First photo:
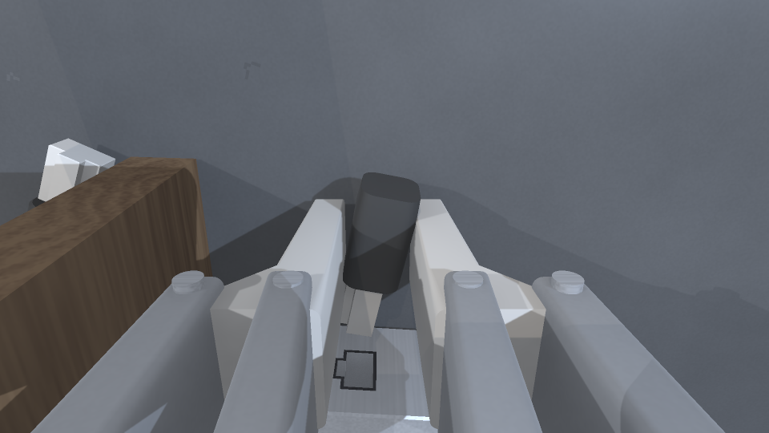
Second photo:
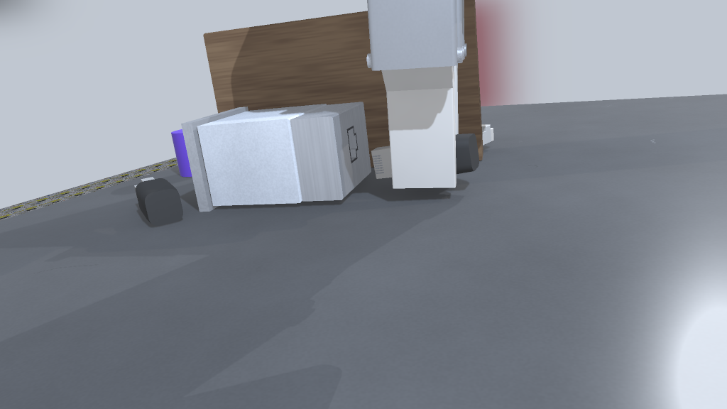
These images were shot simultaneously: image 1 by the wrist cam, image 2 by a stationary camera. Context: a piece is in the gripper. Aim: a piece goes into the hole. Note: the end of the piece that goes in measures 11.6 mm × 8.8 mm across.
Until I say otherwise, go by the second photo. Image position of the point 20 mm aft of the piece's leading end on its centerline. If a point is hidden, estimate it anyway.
(423, 157)
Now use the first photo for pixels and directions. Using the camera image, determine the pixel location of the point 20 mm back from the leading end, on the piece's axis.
(374, 259)
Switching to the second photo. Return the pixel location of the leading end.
(376, 163)
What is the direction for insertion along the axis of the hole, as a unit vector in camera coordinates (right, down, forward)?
[-0.96, 0.03, 0.29]
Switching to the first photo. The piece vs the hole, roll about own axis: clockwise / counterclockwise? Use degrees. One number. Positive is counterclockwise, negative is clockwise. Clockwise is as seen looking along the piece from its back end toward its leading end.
0
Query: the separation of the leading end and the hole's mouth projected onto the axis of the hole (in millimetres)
9.1
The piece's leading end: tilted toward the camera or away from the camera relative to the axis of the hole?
Away
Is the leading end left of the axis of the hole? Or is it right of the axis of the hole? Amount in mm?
0.7 mm left
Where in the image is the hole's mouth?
(359, 369)
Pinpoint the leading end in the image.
(359, 320)
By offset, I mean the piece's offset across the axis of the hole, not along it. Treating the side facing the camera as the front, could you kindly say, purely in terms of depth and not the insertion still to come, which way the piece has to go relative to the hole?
Toward the front
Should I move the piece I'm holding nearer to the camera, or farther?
I should move it nearer.
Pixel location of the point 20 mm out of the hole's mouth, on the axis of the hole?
(363, 305)
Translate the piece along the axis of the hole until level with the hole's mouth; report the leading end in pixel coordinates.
(357, 346)
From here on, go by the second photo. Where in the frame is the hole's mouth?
(352, 144)
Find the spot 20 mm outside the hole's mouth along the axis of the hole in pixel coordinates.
(400, 141)
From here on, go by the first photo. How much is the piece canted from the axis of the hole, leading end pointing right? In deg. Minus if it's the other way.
-7
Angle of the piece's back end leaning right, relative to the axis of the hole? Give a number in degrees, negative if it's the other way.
7
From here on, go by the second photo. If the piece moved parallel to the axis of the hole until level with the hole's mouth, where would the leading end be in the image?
(355, 164)
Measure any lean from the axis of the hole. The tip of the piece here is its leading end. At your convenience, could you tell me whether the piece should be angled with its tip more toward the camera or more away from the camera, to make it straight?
Toward
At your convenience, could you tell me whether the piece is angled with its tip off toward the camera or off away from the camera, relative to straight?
Away
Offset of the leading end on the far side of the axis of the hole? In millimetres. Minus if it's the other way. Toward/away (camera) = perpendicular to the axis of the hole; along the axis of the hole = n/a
2.3
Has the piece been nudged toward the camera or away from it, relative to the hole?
Away from it
